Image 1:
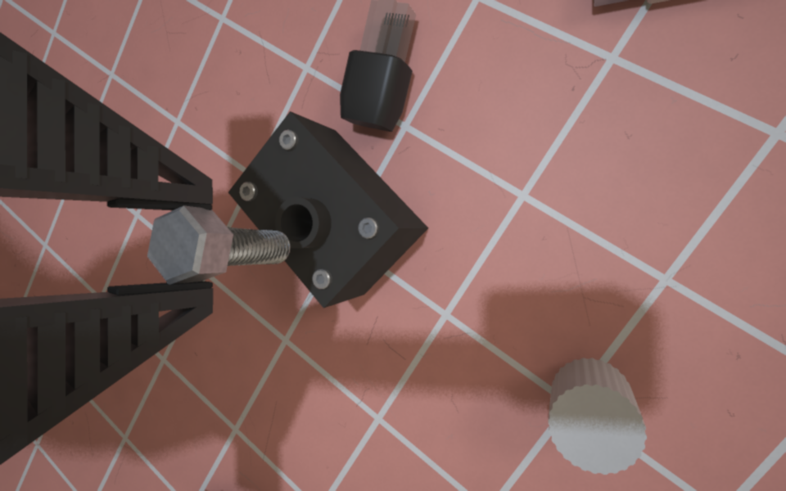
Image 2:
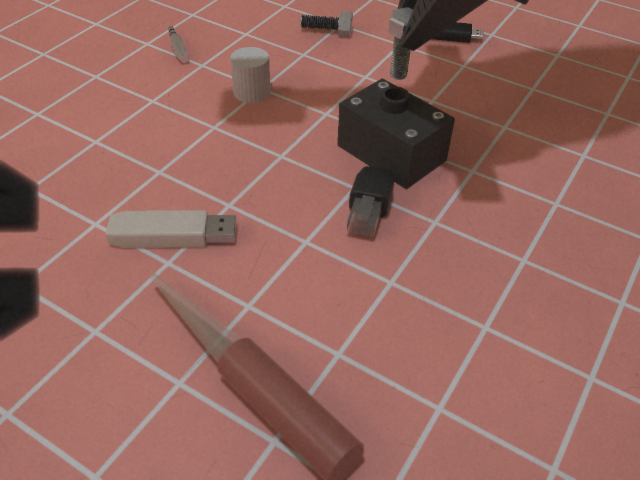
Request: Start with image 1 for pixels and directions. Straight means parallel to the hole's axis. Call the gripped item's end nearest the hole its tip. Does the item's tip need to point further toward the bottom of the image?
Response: No
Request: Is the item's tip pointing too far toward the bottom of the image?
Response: Yes
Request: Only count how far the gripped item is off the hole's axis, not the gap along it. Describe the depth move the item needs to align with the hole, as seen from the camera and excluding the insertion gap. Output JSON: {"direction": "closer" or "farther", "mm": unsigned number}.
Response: {"direction": "closer", "mm": 1.5}
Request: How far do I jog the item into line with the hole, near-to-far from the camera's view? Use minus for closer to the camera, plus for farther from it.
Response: -1.5 mm
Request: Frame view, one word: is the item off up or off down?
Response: down
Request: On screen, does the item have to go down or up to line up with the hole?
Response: Up
